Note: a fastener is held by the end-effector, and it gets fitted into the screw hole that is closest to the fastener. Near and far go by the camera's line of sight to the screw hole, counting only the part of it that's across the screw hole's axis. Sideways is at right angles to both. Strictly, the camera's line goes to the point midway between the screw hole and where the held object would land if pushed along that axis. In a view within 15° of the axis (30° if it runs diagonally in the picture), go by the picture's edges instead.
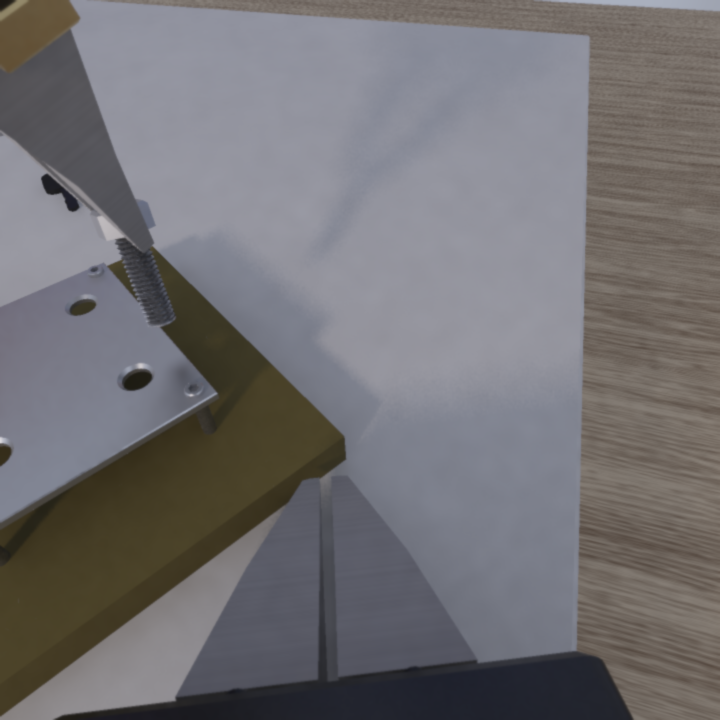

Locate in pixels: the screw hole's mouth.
(135, 376)

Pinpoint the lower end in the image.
(162, 321)

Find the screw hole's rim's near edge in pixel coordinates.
(139, 386)

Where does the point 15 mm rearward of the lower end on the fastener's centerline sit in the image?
(146, 281)

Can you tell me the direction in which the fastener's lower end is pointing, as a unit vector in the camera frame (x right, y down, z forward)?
[0.16, 0.86, 0.48]

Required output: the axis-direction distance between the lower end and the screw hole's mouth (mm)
14.0

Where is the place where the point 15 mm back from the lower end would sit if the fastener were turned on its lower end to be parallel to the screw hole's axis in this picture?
(148, 288)

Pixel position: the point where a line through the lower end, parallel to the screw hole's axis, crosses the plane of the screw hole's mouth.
(173, 349)

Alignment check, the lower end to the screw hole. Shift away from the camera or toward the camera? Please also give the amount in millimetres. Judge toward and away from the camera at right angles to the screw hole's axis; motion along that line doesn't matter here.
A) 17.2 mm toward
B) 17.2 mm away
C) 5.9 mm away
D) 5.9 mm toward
D

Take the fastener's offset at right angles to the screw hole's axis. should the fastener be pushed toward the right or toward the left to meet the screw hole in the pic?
toward the left

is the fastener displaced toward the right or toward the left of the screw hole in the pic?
toward the right

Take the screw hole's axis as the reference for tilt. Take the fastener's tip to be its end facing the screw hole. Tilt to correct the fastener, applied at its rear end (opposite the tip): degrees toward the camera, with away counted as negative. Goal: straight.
21°
